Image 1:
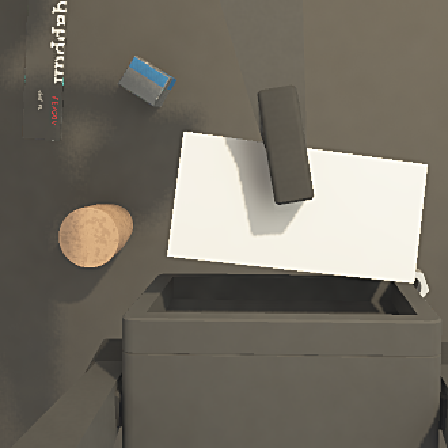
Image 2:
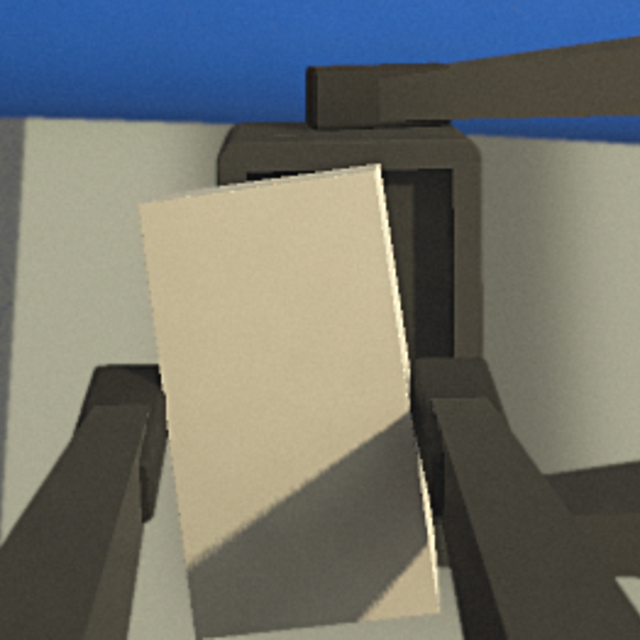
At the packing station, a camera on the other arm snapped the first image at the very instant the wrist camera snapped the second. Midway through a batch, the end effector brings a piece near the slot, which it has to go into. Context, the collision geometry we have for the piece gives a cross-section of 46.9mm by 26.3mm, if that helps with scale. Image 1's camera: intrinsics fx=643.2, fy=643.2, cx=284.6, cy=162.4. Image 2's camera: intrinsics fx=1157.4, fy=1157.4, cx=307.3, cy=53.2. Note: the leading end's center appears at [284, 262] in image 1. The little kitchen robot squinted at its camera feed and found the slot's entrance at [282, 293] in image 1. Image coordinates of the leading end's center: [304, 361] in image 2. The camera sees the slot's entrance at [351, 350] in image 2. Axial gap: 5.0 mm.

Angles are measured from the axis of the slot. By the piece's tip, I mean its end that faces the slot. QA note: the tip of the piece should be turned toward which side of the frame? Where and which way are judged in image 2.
Left
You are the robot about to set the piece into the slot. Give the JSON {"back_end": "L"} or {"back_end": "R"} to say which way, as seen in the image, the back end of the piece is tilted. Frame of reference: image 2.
{"back_end": "L"}
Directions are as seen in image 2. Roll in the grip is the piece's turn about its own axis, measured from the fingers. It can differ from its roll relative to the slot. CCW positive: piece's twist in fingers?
+7°
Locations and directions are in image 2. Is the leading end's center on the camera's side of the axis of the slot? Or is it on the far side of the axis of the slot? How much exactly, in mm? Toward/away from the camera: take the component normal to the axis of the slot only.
camera's side, 1.0 mm
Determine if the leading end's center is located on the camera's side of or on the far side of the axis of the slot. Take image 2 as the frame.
camera's side
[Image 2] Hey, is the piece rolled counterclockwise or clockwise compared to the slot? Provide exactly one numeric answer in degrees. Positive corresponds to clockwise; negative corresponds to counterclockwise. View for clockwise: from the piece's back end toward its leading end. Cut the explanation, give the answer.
-8
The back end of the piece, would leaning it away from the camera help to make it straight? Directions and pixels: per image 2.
Yes
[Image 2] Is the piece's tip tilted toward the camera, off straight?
No.
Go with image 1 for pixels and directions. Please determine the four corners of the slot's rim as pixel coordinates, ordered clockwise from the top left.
[172, 276], [392, 279], [417, 314], [146, 311]
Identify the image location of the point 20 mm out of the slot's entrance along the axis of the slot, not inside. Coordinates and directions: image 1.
[283, 192]
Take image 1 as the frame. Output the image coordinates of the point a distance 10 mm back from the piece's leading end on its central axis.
[290, 213]
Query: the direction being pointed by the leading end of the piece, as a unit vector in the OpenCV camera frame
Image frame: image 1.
[-0.12, 0.99, -0.05]
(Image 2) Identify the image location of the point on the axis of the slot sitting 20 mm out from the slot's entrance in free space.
[362, 403]
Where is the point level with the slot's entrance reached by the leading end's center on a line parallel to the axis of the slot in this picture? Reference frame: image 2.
[303, 349]
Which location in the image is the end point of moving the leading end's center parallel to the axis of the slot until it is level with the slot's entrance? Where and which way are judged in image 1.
[283, 286]
